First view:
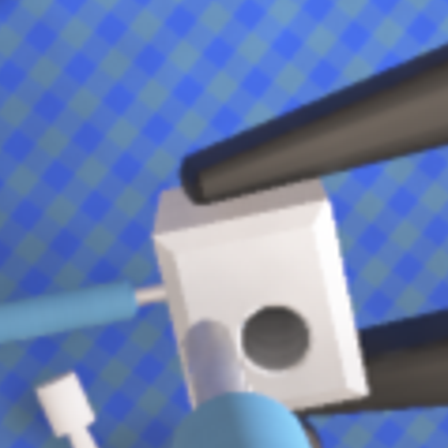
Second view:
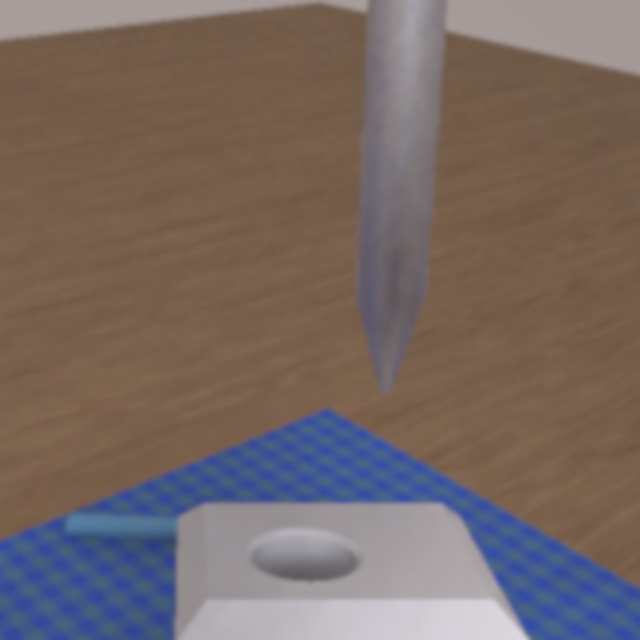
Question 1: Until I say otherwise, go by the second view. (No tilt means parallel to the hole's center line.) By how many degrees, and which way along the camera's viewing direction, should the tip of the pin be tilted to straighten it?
5° toward the camera
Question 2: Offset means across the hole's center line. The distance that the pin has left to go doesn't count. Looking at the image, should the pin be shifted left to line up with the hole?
Yes
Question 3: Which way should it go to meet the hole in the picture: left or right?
Left
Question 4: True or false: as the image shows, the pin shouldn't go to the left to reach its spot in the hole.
False
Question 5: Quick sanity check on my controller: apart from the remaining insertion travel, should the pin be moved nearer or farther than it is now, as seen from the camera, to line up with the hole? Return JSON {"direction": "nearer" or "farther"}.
{"direction": "nearer"}
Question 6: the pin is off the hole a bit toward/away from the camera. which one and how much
away, 8.3 mm
